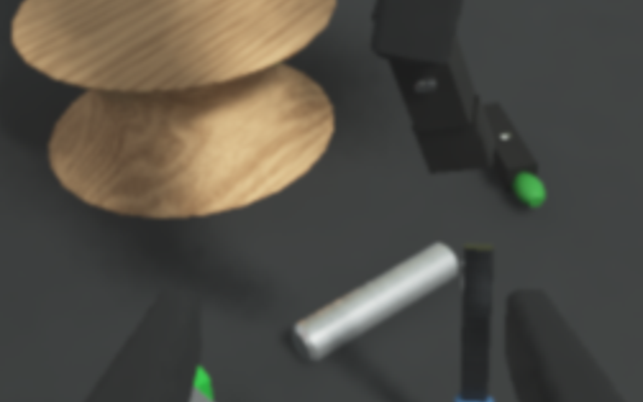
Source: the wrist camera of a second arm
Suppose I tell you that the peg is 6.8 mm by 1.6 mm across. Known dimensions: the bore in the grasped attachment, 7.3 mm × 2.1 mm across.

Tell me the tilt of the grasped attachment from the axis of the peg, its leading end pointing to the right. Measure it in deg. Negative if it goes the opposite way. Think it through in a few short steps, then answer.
Leading end at [462, 158]
20 mm back along its center line: [436, 85]
If it were straight, that would be at [464, 76]
The difference has a component of 27.1 px to the left
At about 5.08 px/mm, that's 27.1 / 5.08 = 5.3 mm
Its upper end leans asin(5.3 / 20) = 15° that way, so its leading end points to the right
Answer: 15
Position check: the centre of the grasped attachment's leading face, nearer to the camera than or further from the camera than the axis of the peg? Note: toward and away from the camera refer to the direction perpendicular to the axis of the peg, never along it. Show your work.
Leading end at [462, 158], peg at [478, 246]
Gap along the axis ≈ 27.2 mm
Pushed straight on, it lands at [460, 257]
Its miss has a component of 11.9 px nearer to the camera
Scale that way ≈ 3.07 px/mm
Offset = 11.9 / 3.07 = 3.9 mm
Answer: Nearer
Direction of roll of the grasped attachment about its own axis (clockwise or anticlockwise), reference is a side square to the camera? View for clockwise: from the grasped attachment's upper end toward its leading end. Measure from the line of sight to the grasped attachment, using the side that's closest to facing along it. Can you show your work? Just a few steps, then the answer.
Across its leading end, its midline runs from [431, 161] to [493, 154]
Square to the camera, that would run from [432, 168] to [492, 147]
So it's rolled about 20° clockwise
Answer: Clockwise
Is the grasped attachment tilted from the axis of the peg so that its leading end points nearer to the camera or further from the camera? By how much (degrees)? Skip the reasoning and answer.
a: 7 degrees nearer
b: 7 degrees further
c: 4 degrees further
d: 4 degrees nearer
b
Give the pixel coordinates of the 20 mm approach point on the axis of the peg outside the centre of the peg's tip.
[480, 175]
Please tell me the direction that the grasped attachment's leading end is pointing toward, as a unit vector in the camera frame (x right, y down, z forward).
[0.32, 0.79, 0.53]
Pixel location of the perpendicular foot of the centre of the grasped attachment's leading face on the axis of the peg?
[481, 147]
